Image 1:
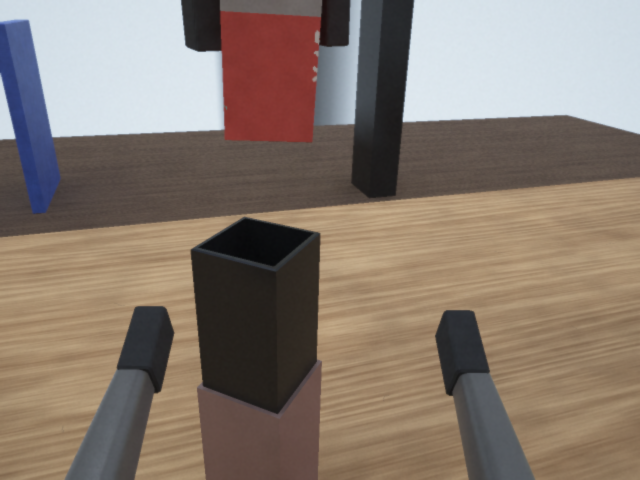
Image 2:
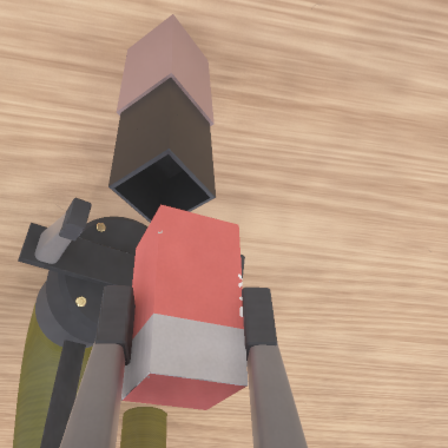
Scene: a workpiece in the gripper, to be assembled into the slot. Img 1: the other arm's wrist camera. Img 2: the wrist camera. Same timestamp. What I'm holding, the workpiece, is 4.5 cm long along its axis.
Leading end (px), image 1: (268, 125)
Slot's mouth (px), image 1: (258, 240)
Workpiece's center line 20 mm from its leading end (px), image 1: (269, 53)
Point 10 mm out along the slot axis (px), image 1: (257, 207)
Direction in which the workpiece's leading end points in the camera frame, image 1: [-0.07, 0.83, 0.55]
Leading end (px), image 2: (185, 236)
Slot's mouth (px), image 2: (162, 193)
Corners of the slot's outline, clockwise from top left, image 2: (113, 188), (168, 154), (210, 197), (158, 226)
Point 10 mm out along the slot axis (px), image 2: (162, 212)
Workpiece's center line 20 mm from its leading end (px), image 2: (183, 297)
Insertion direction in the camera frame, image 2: [-0.03, -0.71, 0.70]
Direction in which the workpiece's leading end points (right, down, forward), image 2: [0.00, -0.81, 0.59]
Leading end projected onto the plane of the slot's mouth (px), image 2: (184, 171)
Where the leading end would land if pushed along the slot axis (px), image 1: (269, 223)
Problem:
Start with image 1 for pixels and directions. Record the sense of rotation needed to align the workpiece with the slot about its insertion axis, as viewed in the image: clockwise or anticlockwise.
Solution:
clockwise
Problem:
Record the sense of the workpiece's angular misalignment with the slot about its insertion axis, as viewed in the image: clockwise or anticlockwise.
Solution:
anticlockwise
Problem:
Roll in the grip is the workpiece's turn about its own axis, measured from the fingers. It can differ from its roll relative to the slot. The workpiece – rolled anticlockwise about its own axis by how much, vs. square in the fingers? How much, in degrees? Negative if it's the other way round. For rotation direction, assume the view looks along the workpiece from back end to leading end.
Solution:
-21
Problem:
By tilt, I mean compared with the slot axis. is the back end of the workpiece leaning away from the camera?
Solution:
no
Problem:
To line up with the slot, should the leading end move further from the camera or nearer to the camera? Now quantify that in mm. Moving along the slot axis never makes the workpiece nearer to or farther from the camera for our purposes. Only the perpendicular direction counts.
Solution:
12 mm nearer
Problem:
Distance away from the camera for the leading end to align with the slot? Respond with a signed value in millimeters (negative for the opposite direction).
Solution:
-12
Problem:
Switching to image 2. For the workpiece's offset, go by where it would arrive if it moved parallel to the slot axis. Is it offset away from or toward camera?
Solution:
Toward
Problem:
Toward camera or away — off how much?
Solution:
10 mm toward the camera.
